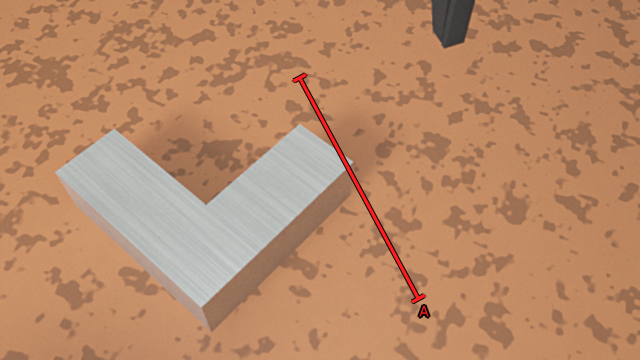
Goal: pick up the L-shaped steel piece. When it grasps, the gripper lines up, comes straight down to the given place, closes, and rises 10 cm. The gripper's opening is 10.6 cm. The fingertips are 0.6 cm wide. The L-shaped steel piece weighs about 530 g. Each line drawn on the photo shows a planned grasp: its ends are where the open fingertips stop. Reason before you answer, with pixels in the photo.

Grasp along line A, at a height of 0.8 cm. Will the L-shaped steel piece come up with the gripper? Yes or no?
Open fingertips: (299, 77) and (418, 298)
Way in: clear.
The fingers overlap it by 1.3 cm from their tips.
They meet a corner or a slope.
That's too steep for friction to hold.
Answer: No
